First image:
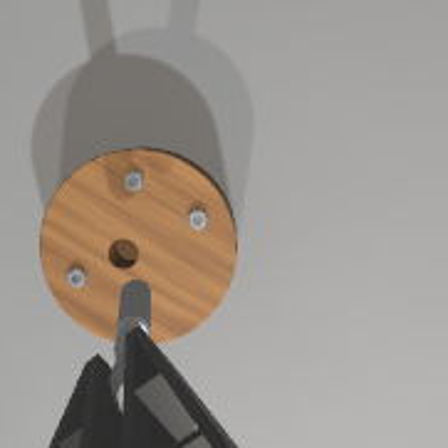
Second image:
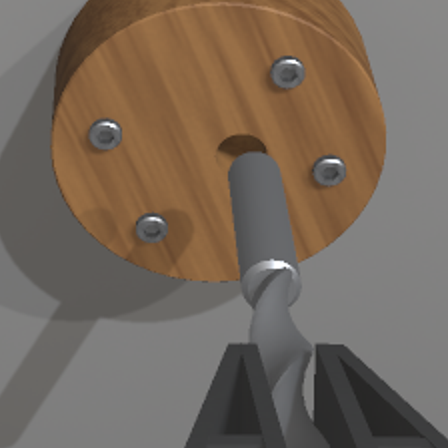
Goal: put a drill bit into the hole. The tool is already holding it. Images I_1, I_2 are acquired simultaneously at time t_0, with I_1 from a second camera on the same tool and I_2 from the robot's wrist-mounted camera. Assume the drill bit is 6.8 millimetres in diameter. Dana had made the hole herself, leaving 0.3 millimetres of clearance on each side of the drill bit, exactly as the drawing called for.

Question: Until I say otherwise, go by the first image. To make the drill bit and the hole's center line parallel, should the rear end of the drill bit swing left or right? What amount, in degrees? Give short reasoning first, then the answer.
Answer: Leading end at (136, 293)
20 mm back along its center line: (134, 320)
If it were straight, that would be at (125, 310)
The difference has a component of 9.0 px right
At about 4.91 px/mm, that's 9.0 / 4.91 = 1.8 mm
Its rear end leans asin(1.8 / 20) = 5° that way, so its leading end points left
So: left, 5 deg
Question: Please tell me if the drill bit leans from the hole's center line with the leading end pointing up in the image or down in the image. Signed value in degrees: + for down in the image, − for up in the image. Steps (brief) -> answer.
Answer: Leading end at (136, 293)
20 mm back along its center line: (134, 320)
If it were straight, that would be at (125, 310)
The difference has a component of 9.5 px down in the image
At about 4.84 px/mm, that's 9.5 / 4.84 = 2.0 mm
Its rear end leans asin(2.0 / 20) = 6° that way, so its leading end points up in the image
So: -6
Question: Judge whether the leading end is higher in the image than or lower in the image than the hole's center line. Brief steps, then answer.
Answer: Leading end at (136, 293), hole at (123, 253)
Gap along the axis ≈ 16.3 mm
Pushed straight in, it lands at (143, 281)
Its miss has a component of 27.3 px down in the image
Scale that way ≈ 4.12 px/mm
Offset = 27.3 / 4.12 = 6.6 mm
So: lower
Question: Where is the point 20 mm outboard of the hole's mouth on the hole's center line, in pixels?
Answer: (112, 265)
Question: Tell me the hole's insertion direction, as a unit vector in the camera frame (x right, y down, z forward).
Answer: [0.18, -0.19, 0.96]
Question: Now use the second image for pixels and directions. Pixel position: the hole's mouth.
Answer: (241, 155)
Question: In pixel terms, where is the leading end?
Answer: (253, 172)
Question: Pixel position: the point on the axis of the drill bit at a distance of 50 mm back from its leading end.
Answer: (288, 399)
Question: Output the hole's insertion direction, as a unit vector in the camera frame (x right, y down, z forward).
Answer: [0.04, -0.45, 0.89]
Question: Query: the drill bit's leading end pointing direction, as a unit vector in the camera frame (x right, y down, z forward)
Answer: [0.05, -0.33, 0.94]
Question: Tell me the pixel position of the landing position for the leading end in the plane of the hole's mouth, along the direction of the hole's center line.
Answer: (244, 106)
